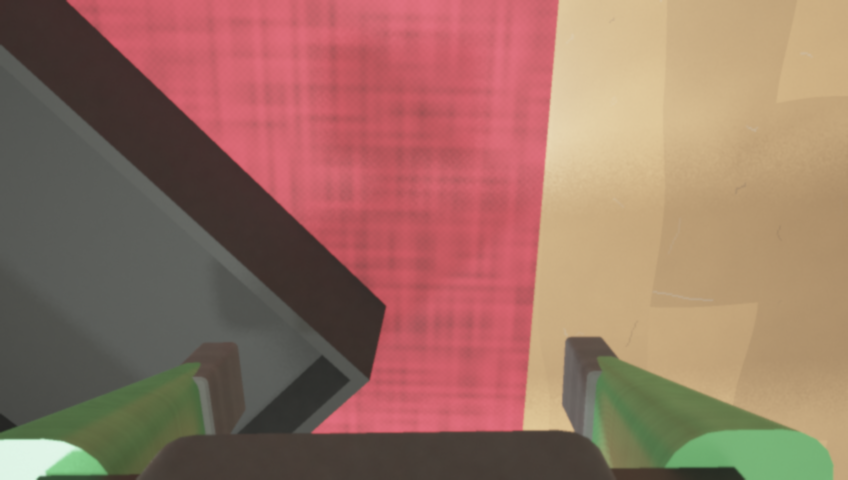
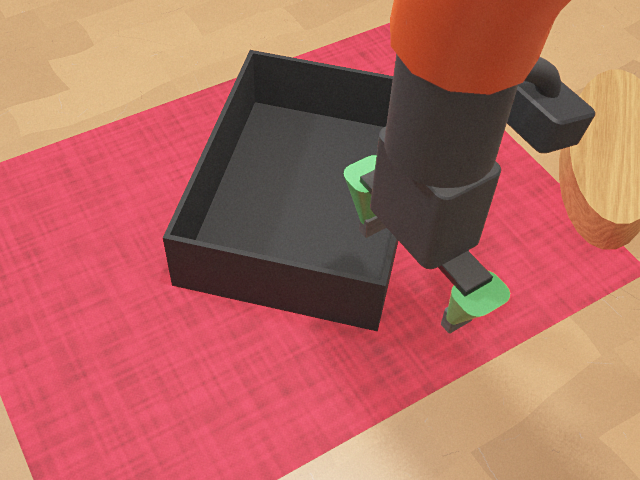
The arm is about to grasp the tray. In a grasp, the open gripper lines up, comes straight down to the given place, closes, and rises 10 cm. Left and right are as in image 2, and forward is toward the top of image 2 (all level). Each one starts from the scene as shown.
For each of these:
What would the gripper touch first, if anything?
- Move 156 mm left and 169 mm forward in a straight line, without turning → Nothing
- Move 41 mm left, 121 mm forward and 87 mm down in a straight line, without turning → The tray
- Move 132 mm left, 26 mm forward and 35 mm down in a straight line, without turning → The tray
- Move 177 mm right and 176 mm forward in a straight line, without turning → Nothing
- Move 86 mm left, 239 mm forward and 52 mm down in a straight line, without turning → The tray
